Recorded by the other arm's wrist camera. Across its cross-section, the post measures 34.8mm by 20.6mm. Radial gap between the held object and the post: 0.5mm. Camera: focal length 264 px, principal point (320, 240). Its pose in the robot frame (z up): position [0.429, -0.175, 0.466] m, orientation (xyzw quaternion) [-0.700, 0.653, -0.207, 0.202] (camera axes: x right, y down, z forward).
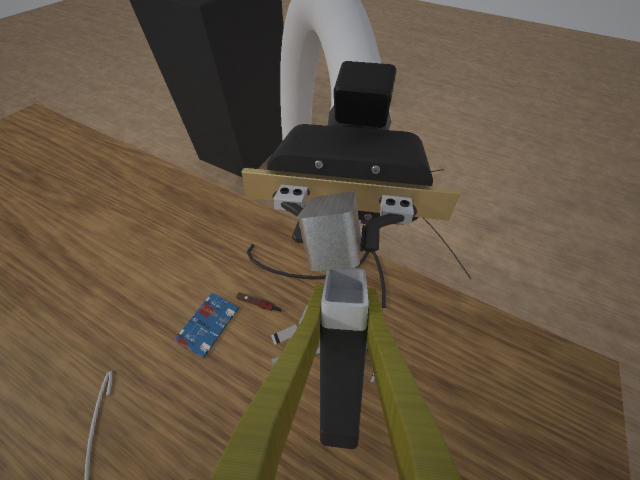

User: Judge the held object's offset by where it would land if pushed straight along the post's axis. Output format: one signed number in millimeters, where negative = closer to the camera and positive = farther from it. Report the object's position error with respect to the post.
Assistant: 9.8
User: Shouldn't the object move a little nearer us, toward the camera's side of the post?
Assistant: Yes
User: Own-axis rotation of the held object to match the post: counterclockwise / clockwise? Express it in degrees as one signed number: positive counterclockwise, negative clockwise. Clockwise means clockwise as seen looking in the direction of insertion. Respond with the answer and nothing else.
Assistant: 3
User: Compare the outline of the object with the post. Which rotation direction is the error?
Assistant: Clockwise
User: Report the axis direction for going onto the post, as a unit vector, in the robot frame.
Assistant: [-0.56, -0.06, -0.82]
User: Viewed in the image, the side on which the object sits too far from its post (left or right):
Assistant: Left
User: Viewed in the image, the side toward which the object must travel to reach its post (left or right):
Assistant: Right
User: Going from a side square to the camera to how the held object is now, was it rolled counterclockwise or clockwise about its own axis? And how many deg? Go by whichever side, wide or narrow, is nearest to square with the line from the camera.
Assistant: 10° clockwise
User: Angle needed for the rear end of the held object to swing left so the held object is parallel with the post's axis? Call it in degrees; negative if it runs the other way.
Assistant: -10
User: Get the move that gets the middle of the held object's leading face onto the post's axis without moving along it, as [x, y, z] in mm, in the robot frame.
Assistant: [-8.2, -4.2, 5.9]
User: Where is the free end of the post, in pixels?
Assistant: (345, 284)
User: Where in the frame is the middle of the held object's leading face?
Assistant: (337, 251)
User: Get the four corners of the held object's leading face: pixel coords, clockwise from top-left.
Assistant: (320, 239), (361, 235), (360, 268), (306, 272)
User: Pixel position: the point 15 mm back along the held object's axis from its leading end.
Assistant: (332, 224)
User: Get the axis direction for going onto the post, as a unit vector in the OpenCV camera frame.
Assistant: [0.00, 0.93, 0.37]
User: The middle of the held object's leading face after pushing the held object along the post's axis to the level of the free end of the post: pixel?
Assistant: (336, 273)
